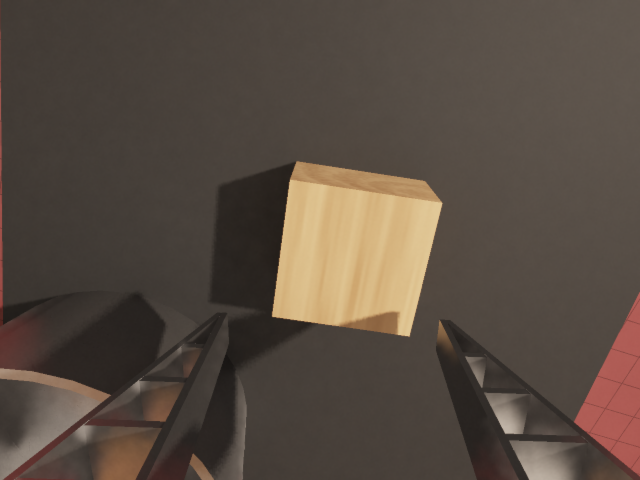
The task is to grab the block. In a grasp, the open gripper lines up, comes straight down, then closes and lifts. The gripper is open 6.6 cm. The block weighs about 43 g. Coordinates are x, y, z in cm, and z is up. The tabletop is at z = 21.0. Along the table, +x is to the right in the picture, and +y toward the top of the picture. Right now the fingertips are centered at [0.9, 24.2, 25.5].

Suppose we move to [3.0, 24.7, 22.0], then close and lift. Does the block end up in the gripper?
No
